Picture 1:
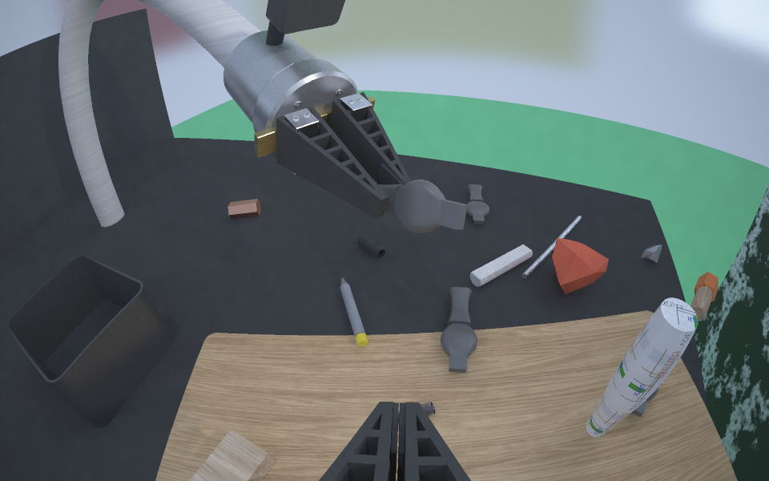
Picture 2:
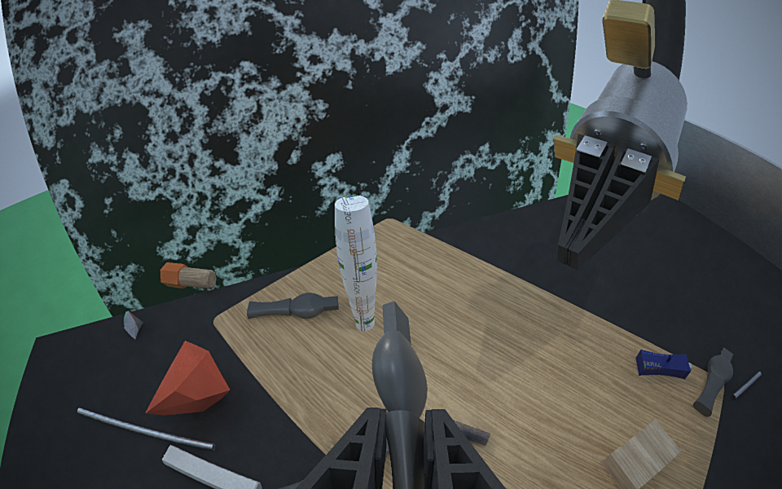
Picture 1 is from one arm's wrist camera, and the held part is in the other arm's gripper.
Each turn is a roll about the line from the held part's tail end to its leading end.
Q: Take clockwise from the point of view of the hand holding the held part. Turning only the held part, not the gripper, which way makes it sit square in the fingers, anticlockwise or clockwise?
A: clockwise

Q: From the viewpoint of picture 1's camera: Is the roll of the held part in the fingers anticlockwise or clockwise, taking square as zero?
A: clockwise

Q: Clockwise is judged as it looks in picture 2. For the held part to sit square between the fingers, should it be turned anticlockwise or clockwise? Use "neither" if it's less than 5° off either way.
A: clockwise

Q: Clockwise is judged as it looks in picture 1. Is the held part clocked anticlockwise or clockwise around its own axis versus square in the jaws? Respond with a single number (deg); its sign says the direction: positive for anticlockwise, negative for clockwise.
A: -25
